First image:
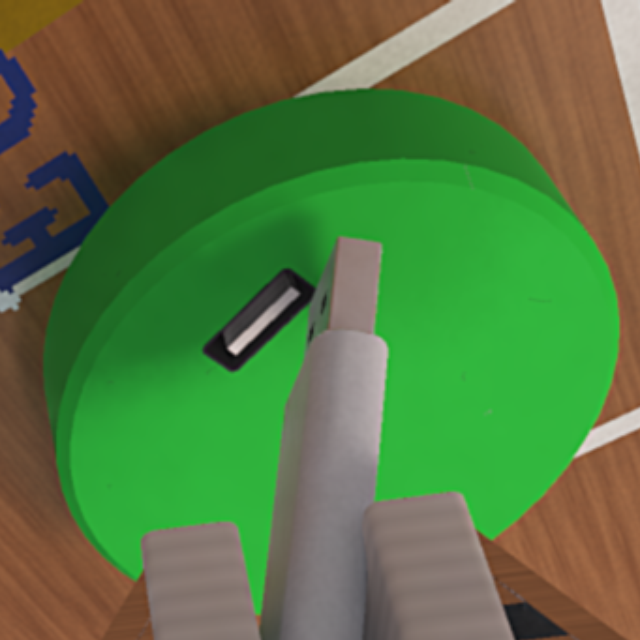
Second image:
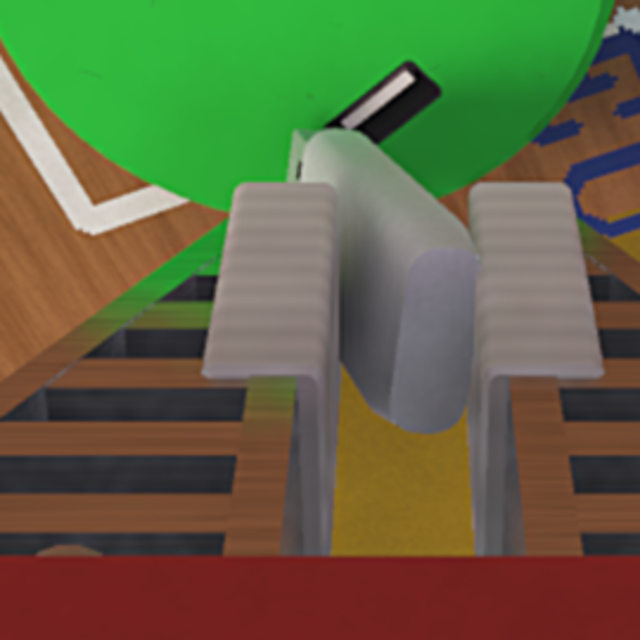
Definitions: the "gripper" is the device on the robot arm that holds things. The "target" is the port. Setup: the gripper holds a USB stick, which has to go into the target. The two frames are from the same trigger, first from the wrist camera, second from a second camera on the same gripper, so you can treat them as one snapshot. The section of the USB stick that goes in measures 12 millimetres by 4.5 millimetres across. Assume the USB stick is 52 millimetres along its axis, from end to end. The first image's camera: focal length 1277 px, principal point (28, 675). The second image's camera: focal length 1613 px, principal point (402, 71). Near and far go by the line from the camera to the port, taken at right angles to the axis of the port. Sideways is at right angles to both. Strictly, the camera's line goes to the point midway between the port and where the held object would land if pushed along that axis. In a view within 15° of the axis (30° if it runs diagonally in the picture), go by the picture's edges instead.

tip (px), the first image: (344, 275)
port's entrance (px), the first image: (259, 321)
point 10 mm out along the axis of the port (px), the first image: (279, 378)
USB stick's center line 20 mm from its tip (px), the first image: (326, 446)
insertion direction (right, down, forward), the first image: [-0.09, -0.76, 0.64]
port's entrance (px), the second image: (382, 110)
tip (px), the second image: (306, 184)
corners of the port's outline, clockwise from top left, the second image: (325, 128), (409, 61), (441, 92), (356, 157)
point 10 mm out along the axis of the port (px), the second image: (376, 160)
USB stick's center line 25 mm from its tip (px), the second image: (359, 247)
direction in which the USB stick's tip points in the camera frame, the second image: [-0.25, -0.16, 0.95]
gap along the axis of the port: 4.2 mm
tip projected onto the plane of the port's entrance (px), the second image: (310, 163)
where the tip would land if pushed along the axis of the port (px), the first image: (334, 252)
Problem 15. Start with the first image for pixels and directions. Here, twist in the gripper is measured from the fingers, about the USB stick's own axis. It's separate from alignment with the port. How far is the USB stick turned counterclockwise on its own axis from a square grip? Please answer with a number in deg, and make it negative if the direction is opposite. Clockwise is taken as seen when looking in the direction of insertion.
-8
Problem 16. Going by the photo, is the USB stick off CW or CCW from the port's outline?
It's off 37° CCW.
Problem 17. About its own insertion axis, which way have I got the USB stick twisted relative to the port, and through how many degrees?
Counterclockwise, through 37 degrees.
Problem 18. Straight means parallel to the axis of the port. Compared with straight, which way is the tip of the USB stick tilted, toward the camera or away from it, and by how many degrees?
Toward the camera, 13°
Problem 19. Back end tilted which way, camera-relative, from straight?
Away from the camera.
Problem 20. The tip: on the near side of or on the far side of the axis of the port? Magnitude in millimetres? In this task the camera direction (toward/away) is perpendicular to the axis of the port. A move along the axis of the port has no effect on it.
4.0 mm to the near side
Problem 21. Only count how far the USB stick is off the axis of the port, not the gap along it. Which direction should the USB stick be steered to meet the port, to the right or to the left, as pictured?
It should be steered to the left.
